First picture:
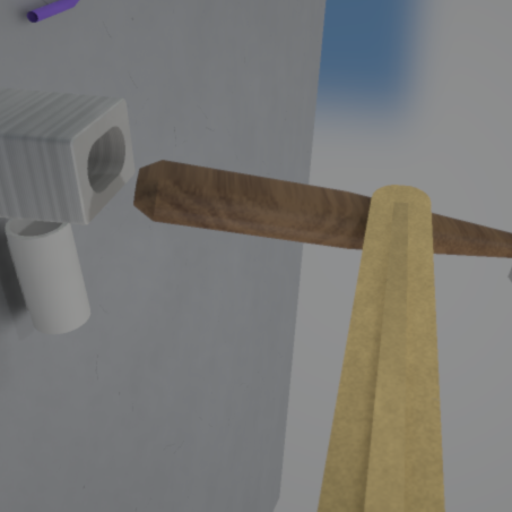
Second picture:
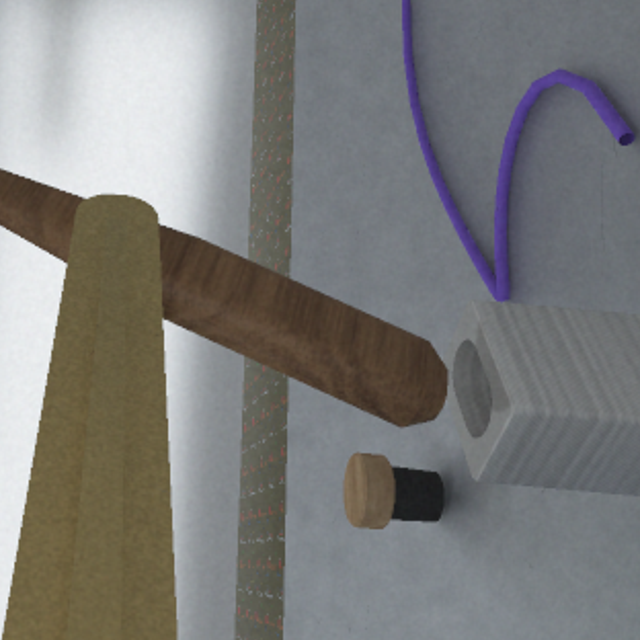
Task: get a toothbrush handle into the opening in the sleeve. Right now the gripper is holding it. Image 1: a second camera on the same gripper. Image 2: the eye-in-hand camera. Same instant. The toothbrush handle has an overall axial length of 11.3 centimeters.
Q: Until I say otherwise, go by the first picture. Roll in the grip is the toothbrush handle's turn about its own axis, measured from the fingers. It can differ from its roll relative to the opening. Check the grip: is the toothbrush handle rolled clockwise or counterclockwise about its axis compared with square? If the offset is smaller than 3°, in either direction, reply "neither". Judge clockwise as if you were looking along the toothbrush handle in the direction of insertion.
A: clockwise
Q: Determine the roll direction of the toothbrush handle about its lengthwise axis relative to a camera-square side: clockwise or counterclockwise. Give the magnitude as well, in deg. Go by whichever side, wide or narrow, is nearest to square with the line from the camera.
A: counterclockwise, 25.1°
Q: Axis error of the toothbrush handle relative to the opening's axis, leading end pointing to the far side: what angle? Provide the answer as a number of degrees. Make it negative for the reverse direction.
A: -19.3
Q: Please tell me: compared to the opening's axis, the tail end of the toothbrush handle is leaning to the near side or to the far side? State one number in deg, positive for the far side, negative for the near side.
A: 19.3
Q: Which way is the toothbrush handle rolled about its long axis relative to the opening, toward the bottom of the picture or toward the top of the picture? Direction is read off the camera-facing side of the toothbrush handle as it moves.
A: up
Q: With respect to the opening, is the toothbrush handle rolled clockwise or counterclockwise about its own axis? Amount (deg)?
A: clockwise, 3.2°
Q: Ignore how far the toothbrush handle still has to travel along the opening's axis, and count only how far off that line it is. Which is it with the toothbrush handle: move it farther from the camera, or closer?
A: Move it farther from the camera, 3 mm.
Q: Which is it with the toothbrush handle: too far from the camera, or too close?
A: Too close to the camera, 3 mm.
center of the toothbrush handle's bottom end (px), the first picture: (136, 186)
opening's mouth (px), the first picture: (107, 158)
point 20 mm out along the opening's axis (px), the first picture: (205, 167)
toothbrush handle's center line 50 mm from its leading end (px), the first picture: (374, 223)
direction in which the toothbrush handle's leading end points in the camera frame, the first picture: [-0.94, -0.14, -0.32]
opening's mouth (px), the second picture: (471, 387)
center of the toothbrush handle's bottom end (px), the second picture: (438, 394)
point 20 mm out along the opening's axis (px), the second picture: (348, 376)
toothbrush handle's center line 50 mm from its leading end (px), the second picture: (146, 261)
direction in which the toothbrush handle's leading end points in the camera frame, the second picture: [0.91, 0.41, -0.08]
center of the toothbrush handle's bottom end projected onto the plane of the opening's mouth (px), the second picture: (486, 398)
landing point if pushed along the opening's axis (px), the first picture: (99, 183)
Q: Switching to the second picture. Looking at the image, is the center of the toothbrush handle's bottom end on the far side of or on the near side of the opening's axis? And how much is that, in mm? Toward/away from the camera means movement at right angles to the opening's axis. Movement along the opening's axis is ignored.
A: near side, 6 mm
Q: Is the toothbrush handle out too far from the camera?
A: No
